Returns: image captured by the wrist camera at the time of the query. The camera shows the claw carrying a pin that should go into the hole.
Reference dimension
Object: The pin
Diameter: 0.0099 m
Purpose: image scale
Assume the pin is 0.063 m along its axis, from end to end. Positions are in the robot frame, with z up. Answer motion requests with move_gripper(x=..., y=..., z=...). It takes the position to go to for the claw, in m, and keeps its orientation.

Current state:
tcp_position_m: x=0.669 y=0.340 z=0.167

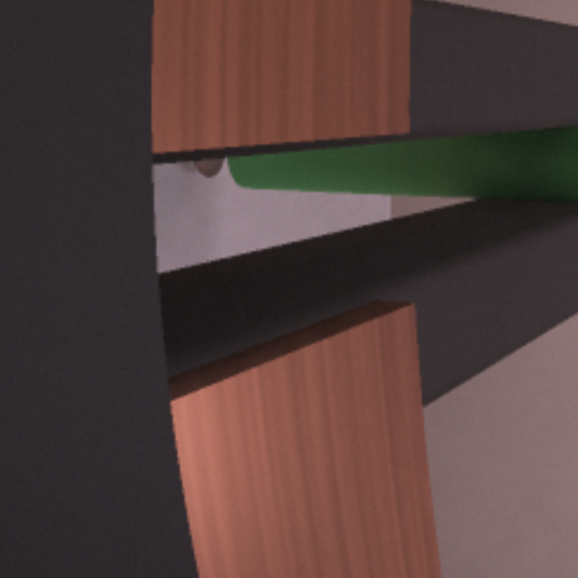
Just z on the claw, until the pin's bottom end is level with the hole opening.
move_gripper(x=0.669, y=0.340, z=0.159)
